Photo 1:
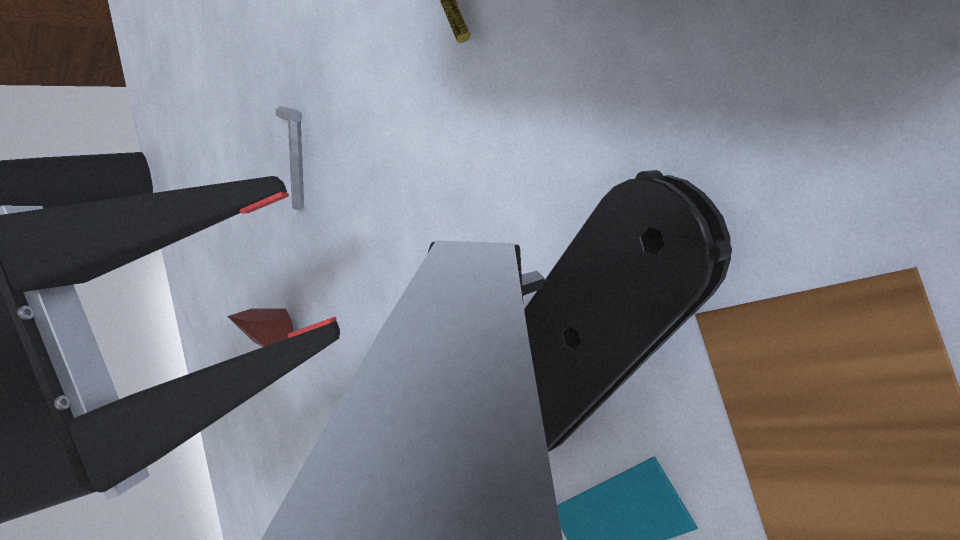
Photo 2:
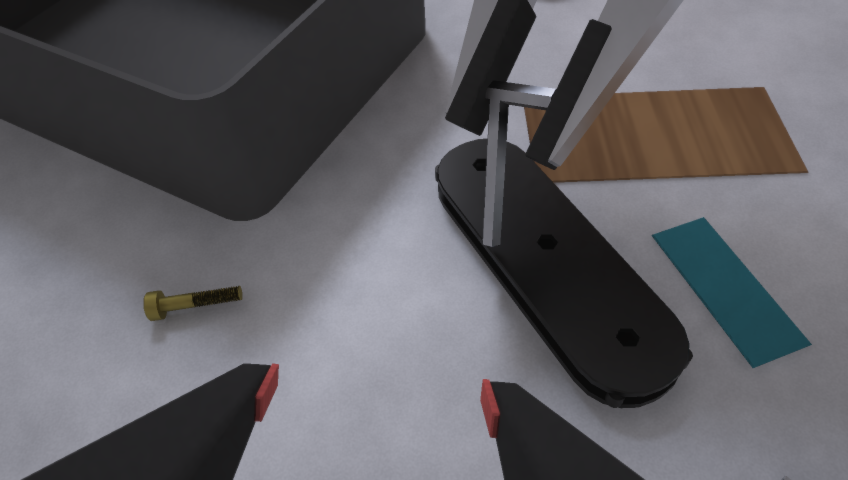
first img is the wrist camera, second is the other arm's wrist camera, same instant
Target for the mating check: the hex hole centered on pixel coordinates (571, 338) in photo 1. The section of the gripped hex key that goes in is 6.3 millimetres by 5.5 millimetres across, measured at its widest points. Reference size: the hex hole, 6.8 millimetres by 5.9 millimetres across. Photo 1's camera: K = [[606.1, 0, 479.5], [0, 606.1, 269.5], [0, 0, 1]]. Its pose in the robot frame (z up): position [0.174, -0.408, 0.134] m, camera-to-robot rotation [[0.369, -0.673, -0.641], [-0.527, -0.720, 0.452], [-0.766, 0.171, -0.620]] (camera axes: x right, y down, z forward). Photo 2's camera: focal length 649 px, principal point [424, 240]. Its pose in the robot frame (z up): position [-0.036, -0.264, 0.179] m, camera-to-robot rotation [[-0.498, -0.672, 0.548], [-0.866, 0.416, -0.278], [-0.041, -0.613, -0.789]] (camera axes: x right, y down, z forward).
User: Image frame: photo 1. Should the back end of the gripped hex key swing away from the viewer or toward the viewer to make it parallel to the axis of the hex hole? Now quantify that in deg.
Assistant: Away, 26°
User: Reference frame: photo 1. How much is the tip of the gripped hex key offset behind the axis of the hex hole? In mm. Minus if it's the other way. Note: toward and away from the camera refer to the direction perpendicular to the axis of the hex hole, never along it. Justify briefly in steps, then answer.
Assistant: Photo 1: tip at [535, 280], hex hole at [571, 338]
Photo 2: tip at [491, 243], hex hole at [547, 241]
Let g be the gap along the axis, d the offset away from photo 1's camera, and s the offset downward in photo 1
s ≈ -18.7 mm
In photo 1 it looks 3.8 mm out along the axis: 0.71 g + 0.7 d + 0.05 s = 3.8
In photo 2 it looks -3.6 mm out along the axis: 0.62 g - 0.75 d + 0.22 s = -3.6
Solving: g = 4.0 mm, d = 2.7 mm
Final answer: +2.7
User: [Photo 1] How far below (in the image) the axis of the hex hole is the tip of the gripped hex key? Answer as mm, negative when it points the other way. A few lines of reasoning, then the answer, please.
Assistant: Tip at [535, 280], hex hole at [571, 338]
Gap along the axis ≈ 4.1 mm
Pushed straight in, it lands at [545, 278]
Its miss has a component of 65.0 px toward the top of the picture
Scale that way ≈ 3.48 px/mm
Offset = 65.0 / 3.48 = 18.7 mm
Final answer: -18.7
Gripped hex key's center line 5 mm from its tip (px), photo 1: [529, 282]
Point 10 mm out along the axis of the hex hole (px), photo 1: [546, 346]
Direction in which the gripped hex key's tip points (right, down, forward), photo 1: [0.42, -0.09, 0.90]
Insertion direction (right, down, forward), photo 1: [0.77, -0.17, 0.62]
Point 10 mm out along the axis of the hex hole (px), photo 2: [550, 222]
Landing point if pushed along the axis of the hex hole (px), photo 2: [490, 251]
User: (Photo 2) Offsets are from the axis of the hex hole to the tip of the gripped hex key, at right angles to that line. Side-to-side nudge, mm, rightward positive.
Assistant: 17.7 mm
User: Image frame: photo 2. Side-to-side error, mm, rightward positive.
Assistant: -17.7 mm
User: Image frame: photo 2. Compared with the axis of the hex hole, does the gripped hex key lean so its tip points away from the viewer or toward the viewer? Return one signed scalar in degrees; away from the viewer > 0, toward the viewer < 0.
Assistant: -26
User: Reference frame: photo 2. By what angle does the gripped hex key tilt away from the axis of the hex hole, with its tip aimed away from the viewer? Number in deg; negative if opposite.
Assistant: -26
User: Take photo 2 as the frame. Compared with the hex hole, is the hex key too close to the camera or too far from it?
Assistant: Too close
